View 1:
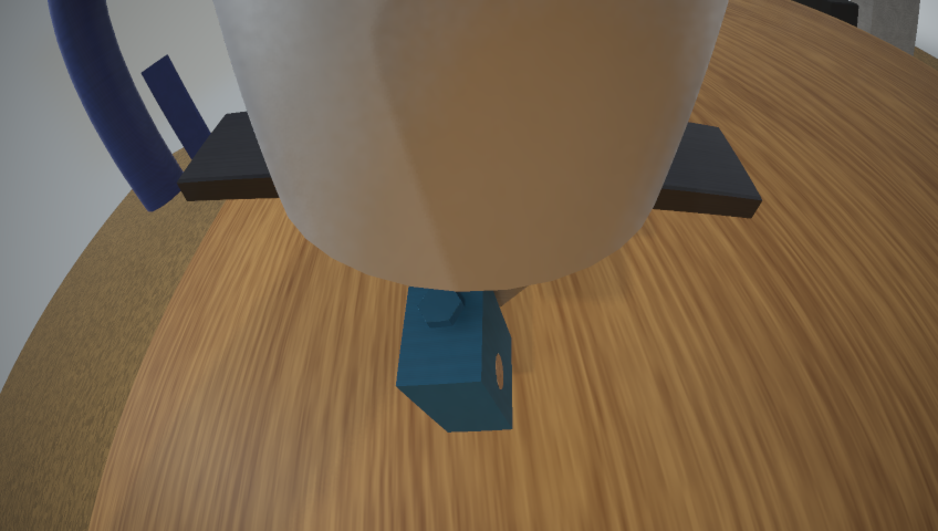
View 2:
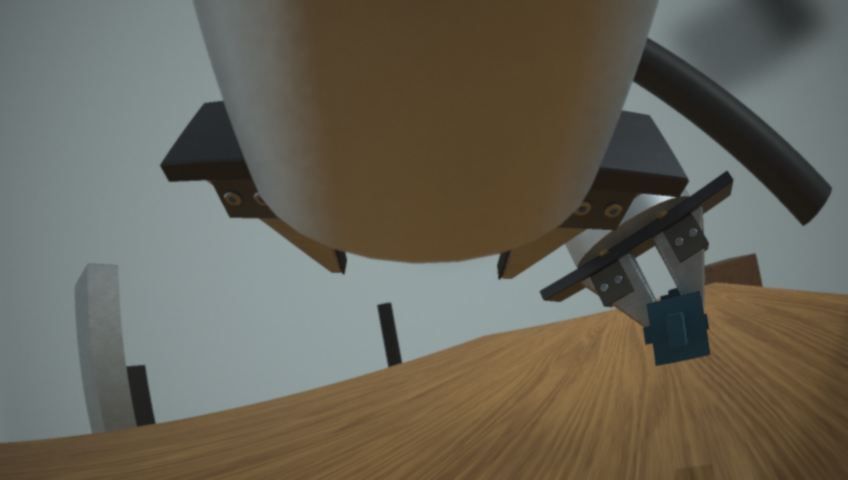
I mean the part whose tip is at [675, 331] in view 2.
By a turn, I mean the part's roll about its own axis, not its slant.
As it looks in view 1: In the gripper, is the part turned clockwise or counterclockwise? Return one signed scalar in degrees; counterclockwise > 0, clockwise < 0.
16

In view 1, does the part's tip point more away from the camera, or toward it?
away

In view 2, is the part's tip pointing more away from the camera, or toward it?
toward

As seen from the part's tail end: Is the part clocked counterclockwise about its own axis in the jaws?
yes
